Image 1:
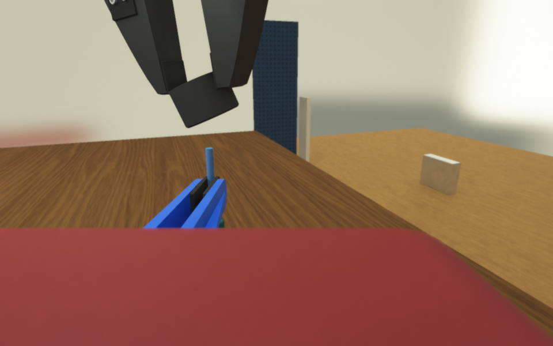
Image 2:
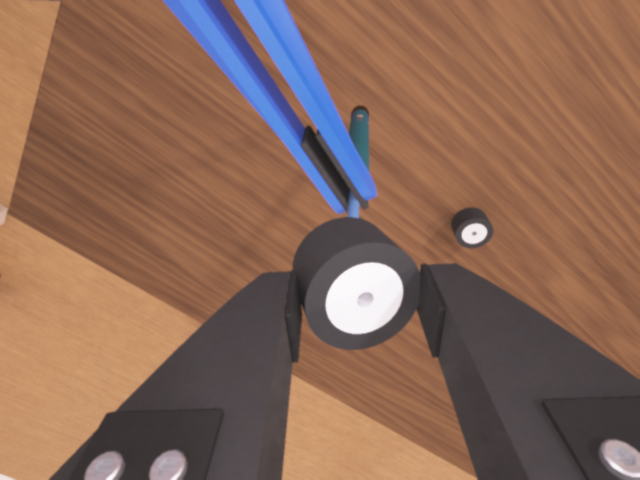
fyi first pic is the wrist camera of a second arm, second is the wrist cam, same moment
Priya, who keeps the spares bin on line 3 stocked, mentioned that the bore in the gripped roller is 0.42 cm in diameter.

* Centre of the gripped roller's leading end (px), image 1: [213, 116]
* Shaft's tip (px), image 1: [209, 148]
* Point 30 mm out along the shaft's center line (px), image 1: [205, 87]
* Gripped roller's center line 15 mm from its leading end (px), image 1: [199, 88]
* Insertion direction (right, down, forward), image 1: [0.00, 0.95, 0.31]
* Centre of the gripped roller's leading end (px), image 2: [342, 264]
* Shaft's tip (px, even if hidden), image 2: [352, 228]
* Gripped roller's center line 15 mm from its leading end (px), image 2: [360, 291]
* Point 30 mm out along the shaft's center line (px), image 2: [347, 293]
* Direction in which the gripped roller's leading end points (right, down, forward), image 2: [-0.23, -0.37, 0.90]
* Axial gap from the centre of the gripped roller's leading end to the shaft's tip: 15.7 mm
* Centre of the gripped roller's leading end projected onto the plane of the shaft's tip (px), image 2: [345, 234]
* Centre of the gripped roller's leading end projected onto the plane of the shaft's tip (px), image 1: [215, 147]

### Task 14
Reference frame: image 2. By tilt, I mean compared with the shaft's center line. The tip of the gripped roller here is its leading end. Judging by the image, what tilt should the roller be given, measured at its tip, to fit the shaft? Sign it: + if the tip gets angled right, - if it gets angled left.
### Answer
19°

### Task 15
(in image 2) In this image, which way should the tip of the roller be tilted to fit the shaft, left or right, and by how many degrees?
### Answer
Right, 19 degrees

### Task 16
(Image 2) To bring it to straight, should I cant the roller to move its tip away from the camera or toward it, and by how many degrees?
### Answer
Tip toward the camera, 12°

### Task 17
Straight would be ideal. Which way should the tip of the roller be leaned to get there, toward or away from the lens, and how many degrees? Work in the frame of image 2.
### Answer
Toward the lens, 12°

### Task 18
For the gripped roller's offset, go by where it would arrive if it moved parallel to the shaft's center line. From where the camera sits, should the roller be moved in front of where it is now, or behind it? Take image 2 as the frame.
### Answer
in front

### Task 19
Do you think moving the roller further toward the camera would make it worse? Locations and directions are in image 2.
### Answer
No

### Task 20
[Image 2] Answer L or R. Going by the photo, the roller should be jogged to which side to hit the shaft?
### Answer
R
